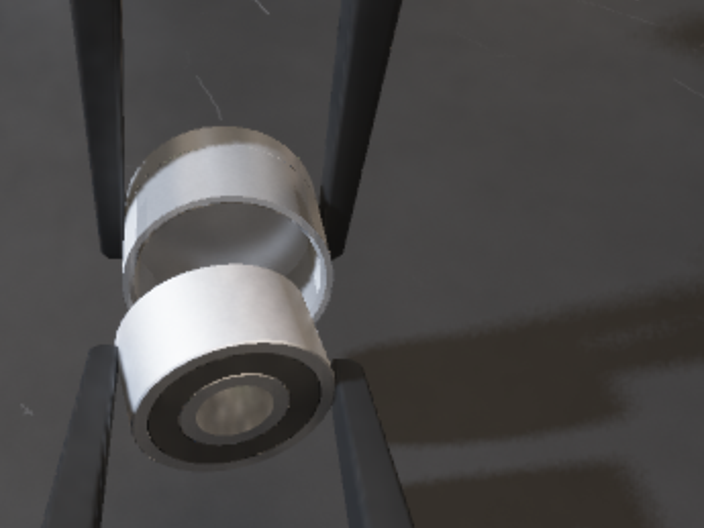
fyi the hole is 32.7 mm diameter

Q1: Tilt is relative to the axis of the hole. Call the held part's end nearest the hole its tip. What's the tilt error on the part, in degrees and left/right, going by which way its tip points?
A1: 10° left
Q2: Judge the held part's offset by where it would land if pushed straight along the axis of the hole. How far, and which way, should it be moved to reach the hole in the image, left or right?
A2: 3 mm right
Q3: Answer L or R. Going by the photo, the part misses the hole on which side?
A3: L
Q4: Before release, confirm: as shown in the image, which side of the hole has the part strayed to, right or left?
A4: Left
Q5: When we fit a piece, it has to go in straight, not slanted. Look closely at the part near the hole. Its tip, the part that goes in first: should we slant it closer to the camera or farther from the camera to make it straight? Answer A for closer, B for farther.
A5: B
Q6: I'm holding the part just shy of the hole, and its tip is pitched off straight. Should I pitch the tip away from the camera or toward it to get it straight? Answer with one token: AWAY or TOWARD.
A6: AWAY
